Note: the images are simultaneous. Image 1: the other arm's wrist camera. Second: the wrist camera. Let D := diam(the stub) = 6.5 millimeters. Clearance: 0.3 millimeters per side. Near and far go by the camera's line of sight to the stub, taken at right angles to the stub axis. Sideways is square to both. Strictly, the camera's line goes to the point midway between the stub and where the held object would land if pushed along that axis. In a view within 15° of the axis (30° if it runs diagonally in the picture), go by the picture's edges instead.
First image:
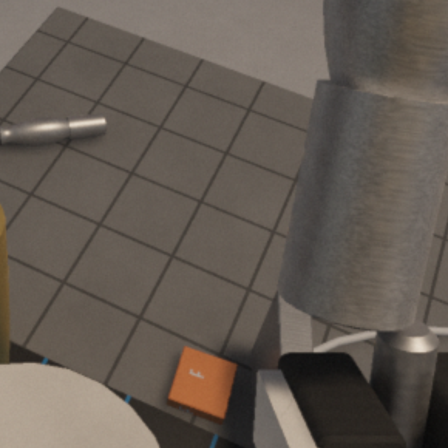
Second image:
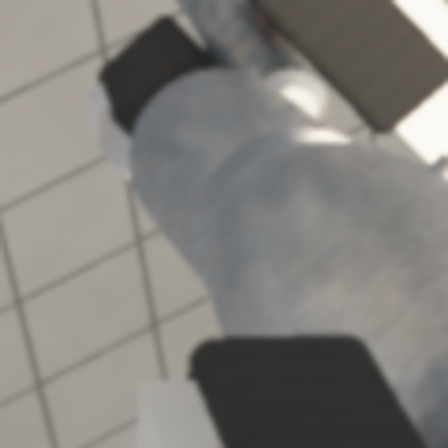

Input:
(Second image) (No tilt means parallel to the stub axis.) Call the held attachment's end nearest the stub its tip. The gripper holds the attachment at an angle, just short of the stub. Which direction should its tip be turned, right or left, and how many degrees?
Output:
Right, 6 degrees
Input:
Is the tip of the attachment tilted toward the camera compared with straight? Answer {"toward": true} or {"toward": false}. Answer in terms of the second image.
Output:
{"toward": false}
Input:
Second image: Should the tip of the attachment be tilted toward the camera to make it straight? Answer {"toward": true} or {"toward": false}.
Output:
{"toward": true}
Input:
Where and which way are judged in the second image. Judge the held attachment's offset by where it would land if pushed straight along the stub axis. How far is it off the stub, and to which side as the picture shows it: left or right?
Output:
7.0 mm to the left
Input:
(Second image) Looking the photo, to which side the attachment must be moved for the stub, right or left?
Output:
Right
